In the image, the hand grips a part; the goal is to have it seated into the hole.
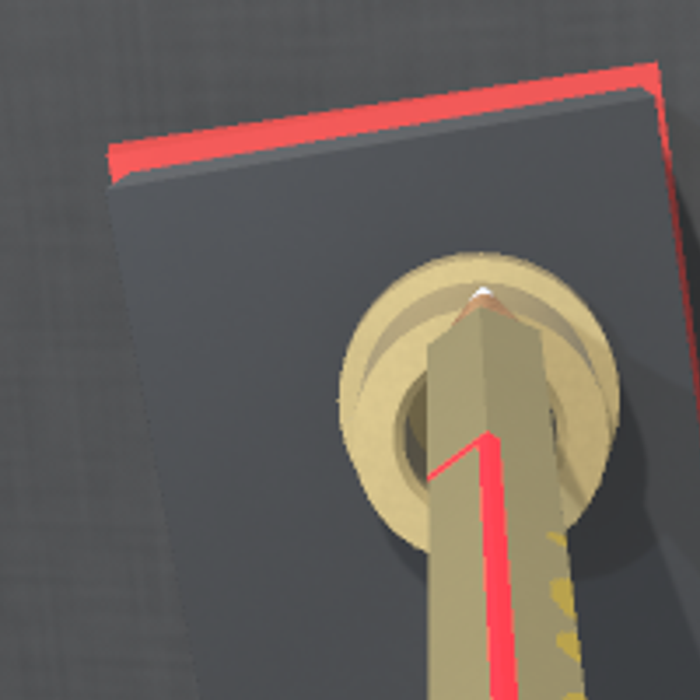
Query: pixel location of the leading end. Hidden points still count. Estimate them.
[483, 293]
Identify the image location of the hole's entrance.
[480, 438]
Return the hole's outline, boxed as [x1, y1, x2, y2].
[403, 360, 557, 514]
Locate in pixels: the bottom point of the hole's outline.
[479, 514]
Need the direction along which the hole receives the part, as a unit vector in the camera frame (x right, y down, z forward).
[0.02, -0.30, 0.95]
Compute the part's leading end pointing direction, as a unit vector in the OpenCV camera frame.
[0.01, -0.45, 0.89]
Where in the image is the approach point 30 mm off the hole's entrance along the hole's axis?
[483, 500]
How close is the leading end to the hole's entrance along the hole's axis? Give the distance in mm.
Can't tell exactly from nearly end-on: probably 0 to 11 mm. A look from the side would help.
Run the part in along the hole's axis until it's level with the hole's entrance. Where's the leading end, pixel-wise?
[483, 293]
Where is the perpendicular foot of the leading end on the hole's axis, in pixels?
[480, 438]
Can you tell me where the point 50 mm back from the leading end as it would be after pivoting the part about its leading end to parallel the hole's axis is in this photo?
[489, 374]
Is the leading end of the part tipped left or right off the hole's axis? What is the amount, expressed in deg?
Left, 1°
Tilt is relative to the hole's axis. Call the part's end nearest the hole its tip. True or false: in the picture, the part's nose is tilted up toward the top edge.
True
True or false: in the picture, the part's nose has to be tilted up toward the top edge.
False
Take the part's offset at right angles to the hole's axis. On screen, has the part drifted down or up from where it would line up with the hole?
Up
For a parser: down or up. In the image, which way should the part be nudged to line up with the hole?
down
